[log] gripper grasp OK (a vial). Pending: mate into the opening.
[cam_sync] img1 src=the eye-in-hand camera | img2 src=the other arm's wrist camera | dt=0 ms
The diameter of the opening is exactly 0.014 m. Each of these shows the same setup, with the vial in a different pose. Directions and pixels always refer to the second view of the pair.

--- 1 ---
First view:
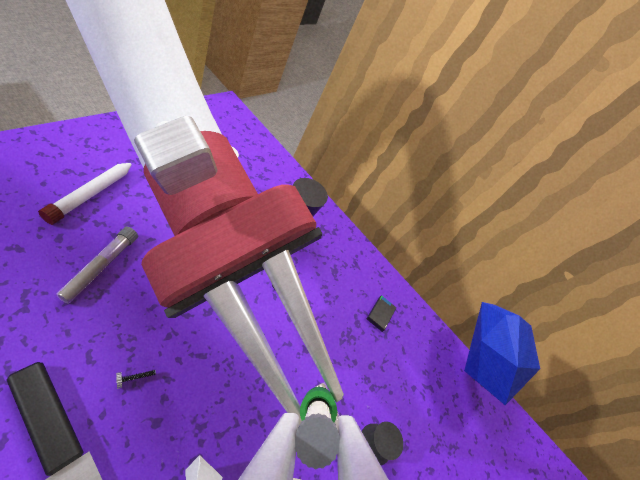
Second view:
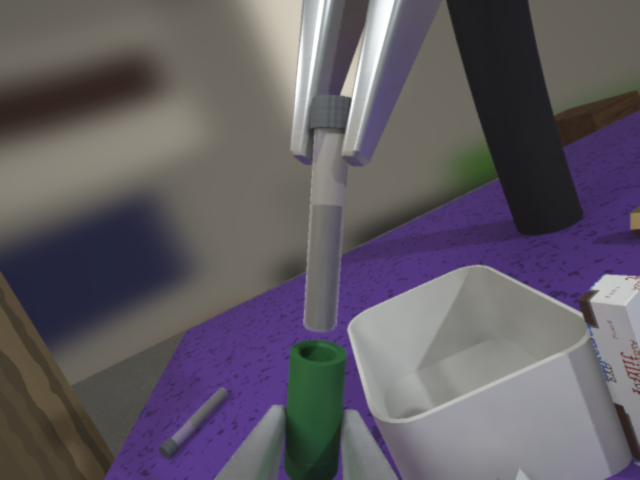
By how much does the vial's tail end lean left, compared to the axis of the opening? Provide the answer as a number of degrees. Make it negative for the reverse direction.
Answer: 0
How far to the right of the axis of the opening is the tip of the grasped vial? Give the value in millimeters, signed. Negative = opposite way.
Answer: 0.0
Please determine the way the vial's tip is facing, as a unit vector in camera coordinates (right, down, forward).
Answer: [-0.06, 0.99, 0.12]

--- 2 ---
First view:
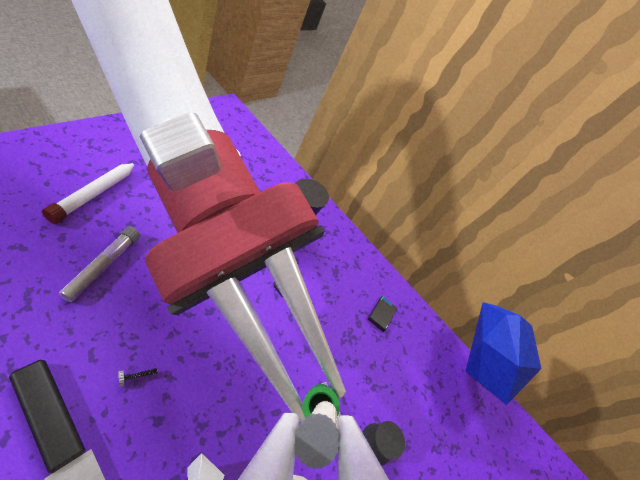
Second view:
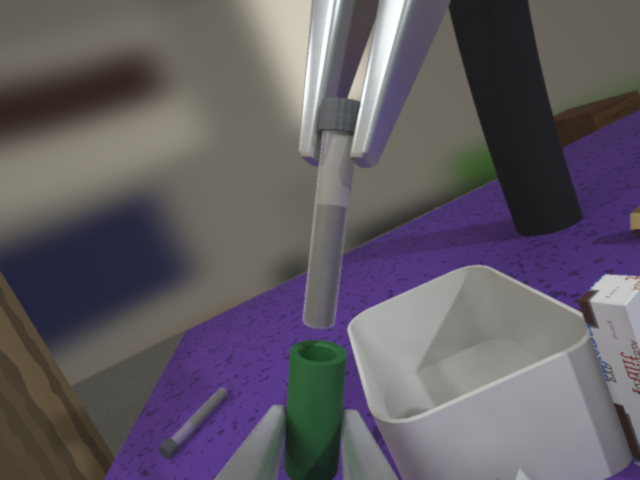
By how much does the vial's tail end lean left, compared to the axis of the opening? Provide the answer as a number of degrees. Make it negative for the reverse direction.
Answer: -3
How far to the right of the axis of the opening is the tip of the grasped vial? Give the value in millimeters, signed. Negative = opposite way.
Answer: -0.6
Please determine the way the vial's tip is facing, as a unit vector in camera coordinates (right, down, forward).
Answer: [-0.11, 0.98, 0.13]

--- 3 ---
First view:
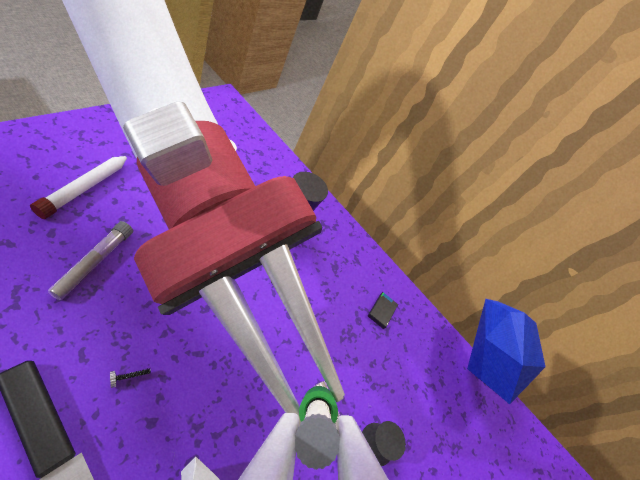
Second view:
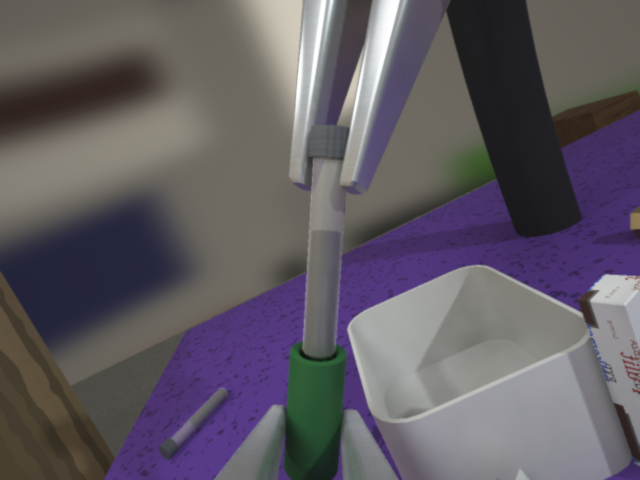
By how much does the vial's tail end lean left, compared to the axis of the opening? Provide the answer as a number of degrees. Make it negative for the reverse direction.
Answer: 0
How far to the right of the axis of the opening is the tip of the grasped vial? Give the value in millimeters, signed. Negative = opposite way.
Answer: 0.2
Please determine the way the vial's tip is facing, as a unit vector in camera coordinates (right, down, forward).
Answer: [-0.06, 0.99, 0.12]

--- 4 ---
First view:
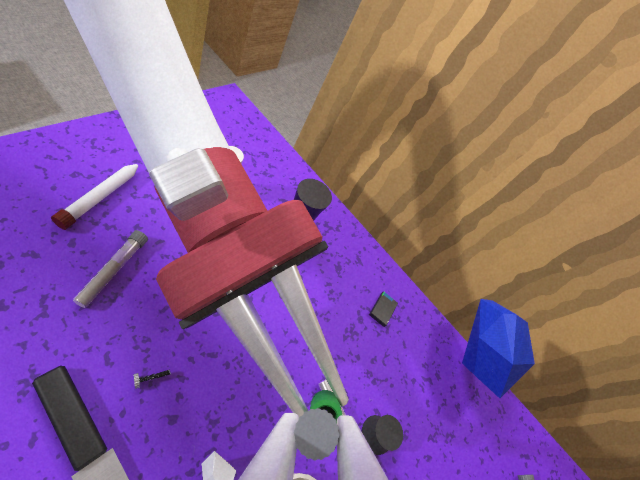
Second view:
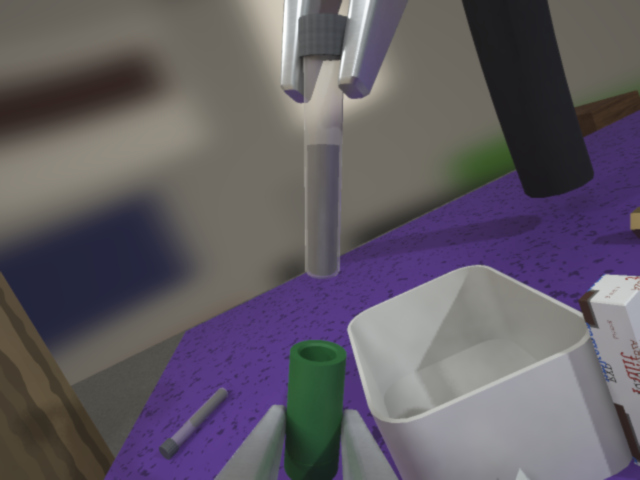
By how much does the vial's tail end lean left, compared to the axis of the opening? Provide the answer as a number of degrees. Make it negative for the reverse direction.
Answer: 3
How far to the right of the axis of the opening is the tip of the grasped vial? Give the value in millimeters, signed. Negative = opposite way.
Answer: -0.3
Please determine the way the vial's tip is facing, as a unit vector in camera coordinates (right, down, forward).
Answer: [-0.01, 0.95, 0.31]

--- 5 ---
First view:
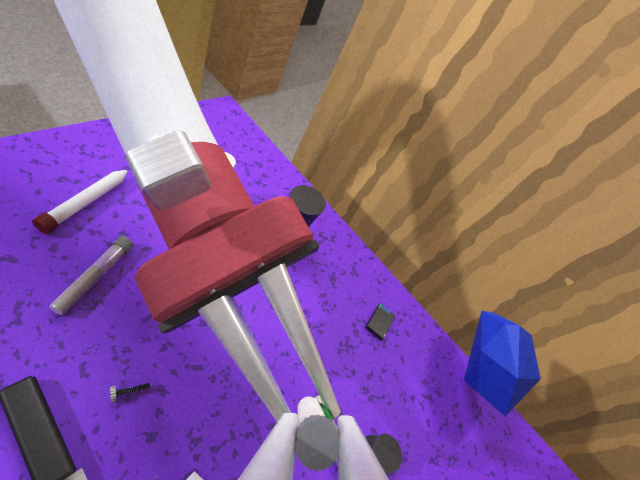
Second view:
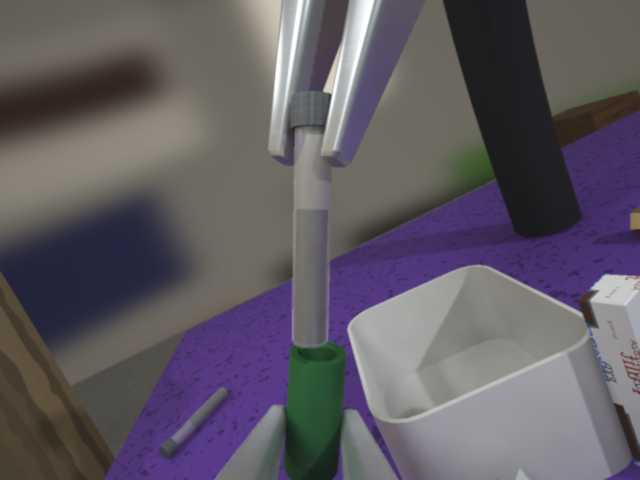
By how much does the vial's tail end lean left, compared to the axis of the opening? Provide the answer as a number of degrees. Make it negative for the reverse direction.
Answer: 2
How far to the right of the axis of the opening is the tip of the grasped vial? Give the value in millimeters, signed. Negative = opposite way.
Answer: -3.3
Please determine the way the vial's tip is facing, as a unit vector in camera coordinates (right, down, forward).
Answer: [-0.02, 1.00, 0.05]
